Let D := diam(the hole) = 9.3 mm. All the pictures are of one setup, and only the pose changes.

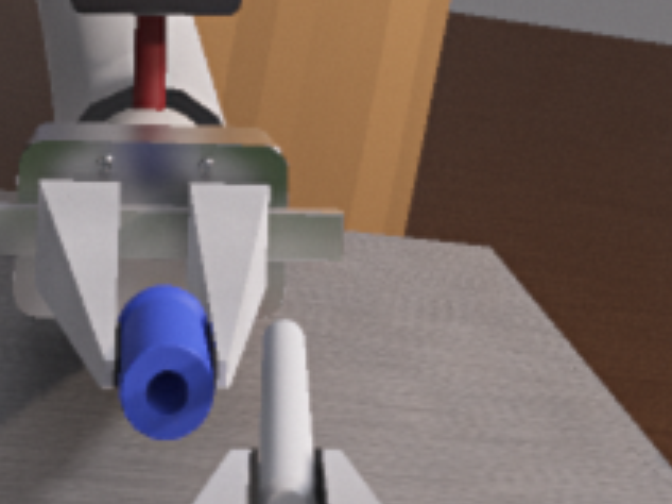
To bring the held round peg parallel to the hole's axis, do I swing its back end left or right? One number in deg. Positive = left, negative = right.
-7.7
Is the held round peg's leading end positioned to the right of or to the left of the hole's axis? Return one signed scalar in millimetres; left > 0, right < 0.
-26.6
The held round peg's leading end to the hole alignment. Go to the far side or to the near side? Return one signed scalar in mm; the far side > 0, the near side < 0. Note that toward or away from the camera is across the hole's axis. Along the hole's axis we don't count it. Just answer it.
4.7
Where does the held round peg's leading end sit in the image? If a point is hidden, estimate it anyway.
(283, 338)
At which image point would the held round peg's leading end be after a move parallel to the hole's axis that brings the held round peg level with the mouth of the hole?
(282, 336)
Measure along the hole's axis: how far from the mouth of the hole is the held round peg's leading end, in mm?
1.3 mm

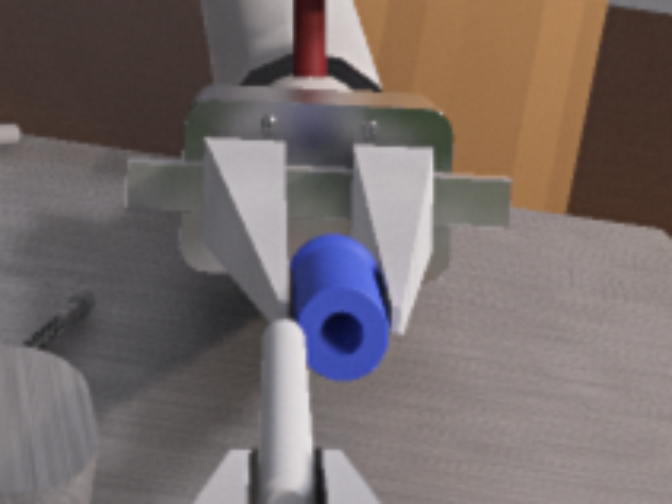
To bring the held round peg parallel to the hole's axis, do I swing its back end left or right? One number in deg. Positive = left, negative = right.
-0.2
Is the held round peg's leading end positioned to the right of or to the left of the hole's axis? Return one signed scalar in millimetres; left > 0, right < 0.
12.6
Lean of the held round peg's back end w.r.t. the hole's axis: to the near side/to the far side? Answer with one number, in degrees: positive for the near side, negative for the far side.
0.0
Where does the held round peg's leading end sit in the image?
(283, 338)
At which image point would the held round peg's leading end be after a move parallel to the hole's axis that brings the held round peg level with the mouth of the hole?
(283, 336)
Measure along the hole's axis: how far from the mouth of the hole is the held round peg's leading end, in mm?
1.1 mm

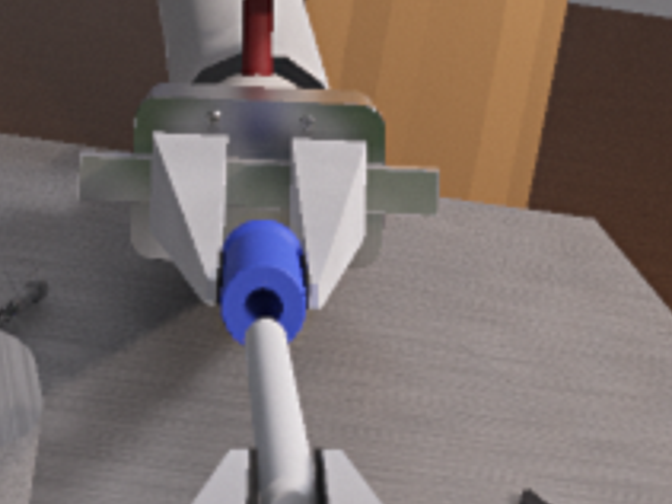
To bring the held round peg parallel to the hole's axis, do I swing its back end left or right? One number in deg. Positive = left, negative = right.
2.1
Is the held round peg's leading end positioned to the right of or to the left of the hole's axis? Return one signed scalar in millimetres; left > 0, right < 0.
0.0
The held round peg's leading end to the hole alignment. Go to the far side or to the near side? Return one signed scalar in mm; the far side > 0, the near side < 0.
1.7
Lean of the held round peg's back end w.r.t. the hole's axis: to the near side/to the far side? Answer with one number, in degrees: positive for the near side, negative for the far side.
-0.2
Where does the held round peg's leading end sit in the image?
(264, 338)
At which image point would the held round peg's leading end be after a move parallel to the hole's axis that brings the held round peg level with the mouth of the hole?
(263, 300)
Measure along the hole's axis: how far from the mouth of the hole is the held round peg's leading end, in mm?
24.6 mm

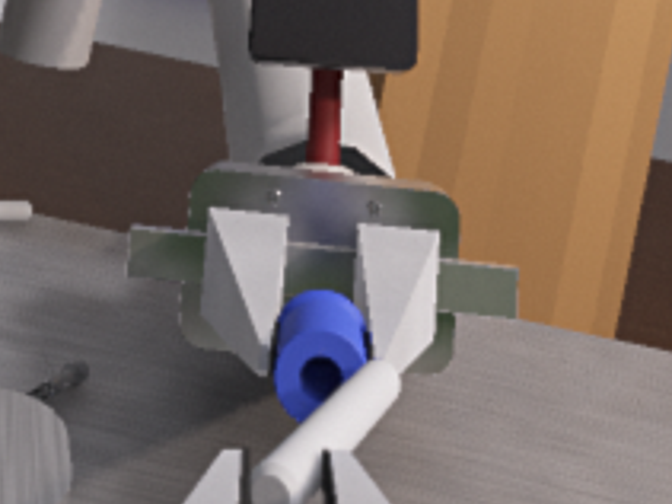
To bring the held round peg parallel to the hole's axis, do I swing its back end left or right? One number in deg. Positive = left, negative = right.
-16.7
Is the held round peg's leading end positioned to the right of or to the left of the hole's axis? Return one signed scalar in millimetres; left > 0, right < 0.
-12.4
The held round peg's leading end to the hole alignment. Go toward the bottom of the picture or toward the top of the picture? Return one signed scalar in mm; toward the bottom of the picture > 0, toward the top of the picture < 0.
0.3
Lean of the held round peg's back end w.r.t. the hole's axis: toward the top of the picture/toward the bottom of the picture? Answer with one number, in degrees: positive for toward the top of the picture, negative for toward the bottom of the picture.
0.3
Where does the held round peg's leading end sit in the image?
(380, 381)
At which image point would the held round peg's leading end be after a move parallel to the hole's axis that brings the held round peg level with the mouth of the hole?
(379, 378)
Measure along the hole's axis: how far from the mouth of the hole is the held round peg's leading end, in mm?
Unclear from nearly end-on: about 0 to 11 mm. A look from the side would help.
